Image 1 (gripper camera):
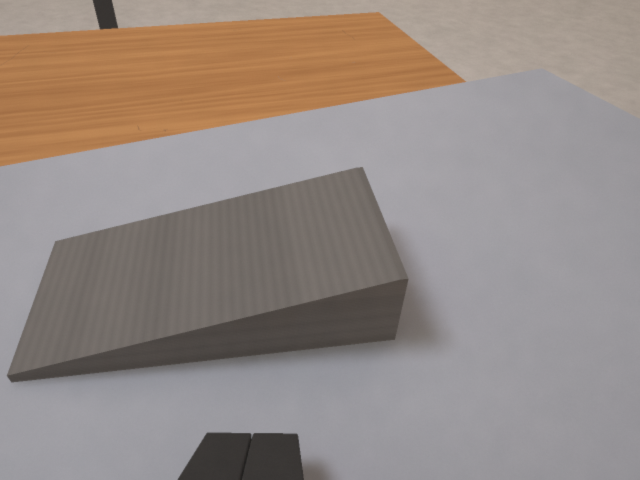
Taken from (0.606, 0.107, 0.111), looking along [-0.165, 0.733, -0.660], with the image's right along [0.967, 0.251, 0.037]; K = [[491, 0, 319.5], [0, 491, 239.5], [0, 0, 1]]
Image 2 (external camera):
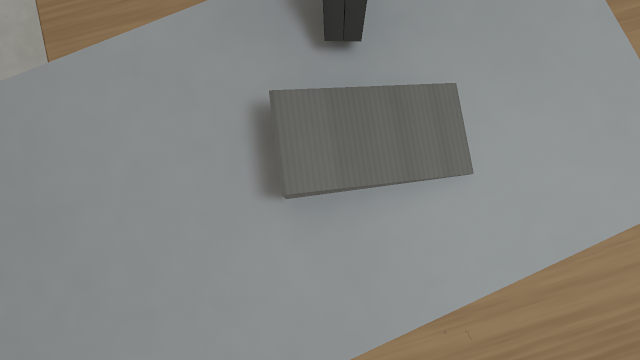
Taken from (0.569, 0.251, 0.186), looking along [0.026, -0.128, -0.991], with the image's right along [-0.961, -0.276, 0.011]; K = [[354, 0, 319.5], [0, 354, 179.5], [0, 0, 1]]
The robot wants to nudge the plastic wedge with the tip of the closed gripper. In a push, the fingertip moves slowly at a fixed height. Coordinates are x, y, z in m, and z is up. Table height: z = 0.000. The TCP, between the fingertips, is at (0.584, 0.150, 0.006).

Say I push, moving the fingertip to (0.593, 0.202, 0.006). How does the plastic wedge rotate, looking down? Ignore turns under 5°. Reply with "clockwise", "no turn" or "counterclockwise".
counterclockwise
